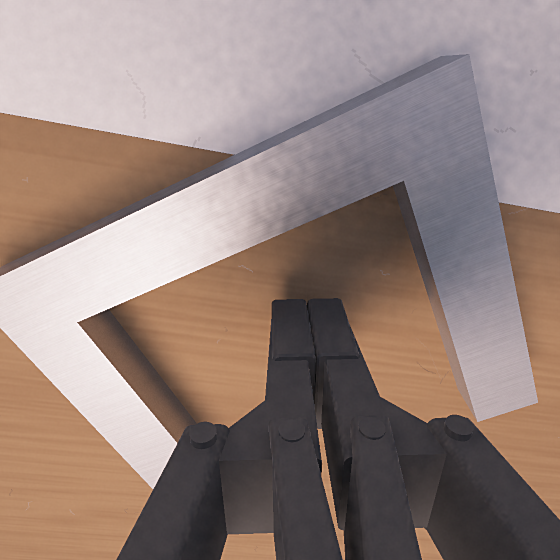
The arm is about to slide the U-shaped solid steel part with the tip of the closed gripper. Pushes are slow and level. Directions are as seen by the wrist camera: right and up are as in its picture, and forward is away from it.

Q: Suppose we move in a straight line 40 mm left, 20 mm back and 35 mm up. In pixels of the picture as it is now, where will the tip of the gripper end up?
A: (145, 197)

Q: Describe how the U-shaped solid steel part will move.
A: It slides along with almost no turn.
